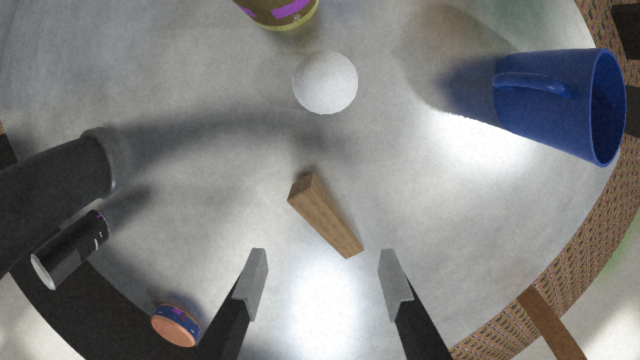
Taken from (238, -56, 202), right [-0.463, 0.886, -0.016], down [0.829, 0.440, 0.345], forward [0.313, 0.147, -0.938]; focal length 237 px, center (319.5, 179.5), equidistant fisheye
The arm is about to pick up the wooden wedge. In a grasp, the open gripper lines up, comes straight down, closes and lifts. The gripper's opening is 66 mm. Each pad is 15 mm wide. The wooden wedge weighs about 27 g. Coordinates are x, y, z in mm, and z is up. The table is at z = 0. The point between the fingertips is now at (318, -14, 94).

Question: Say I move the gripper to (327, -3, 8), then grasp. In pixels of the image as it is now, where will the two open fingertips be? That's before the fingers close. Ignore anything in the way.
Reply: (294, 212) and (364, 212)

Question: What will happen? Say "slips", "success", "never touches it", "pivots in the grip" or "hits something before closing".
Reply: success

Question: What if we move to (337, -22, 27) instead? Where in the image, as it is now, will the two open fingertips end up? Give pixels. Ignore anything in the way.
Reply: (267, 221) and (343, 222)

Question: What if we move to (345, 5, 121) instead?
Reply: (274, 328) and (385, 327)

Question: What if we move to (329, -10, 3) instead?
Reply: (286, 208) and (356, 208)

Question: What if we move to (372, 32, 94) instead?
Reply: (299, 327) and (384, 325)

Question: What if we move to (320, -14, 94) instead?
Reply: (265, 262) and (376, 263)

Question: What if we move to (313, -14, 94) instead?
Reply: (269, 255) and (383, 255)

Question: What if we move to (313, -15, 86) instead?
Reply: (271, 247) and (379, 247)

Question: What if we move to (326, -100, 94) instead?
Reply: (146, 206) and (236, 212)
